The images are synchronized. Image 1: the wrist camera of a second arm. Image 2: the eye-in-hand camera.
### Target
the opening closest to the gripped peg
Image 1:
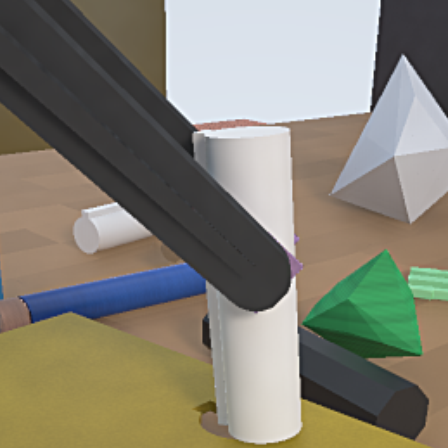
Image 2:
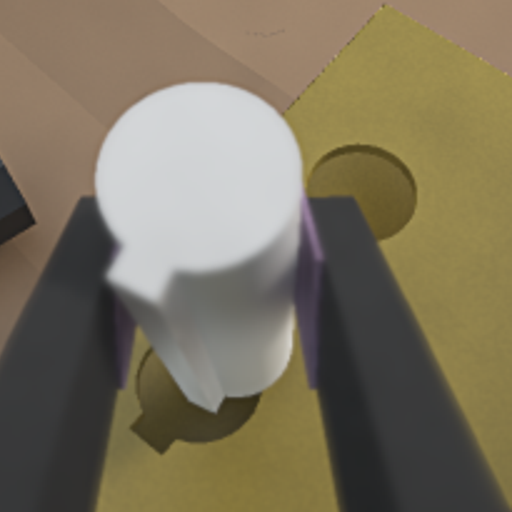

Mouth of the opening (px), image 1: [239, 420]
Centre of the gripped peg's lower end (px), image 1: [264, 427]
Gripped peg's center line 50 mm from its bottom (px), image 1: [250, 189]
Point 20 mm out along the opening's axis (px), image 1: [242, 335]
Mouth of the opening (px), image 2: [198, 382]
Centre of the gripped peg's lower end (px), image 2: [236, 343]
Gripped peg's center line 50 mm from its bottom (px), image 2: [208, 219]
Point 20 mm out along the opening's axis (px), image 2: [190, 338]
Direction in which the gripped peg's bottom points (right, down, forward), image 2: [0.07, 0.52, 0.85]
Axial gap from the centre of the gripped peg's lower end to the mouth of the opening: 1 mm
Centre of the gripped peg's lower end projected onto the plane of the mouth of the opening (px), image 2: [236, 345]
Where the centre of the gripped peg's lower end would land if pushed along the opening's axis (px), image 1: [264, 432]

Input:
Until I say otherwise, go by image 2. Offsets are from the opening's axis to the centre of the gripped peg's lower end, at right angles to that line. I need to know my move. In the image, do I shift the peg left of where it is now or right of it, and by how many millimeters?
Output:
Left of it, 6 mm

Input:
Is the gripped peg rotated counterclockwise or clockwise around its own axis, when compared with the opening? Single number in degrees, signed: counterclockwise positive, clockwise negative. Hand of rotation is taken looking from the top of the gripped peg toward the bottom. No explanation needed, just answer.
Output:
12

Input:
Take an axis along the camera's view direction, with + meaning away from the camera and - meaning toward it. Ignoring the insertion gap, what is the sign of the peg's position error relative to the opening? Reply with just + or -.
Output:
+

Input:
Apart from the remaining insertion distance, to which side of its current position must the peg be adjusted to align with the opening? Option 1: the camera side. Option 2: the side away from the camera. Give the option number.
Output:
1

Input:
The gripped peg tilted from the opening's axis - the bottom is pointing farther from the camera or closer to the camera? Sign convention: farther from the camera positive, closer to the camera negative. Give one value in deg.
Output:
5

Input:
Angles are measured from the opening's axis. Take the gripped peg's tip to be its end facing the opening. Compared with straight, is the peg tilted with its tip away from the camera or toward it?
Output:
It's tilted with its tip away from the camera.

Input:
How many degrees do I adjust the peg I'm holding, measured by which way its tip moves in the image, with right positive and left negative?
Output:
-3°

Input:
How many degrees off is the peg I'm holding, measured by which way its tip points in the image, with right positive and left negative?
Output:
3°

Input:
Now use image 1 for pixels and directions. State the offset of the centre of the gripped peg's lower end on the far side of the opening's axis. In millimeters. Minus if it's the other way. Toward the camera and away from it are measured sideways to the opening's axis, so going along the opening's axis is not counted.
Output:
-5

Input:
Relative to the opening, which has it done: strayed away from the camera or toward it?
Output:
toward
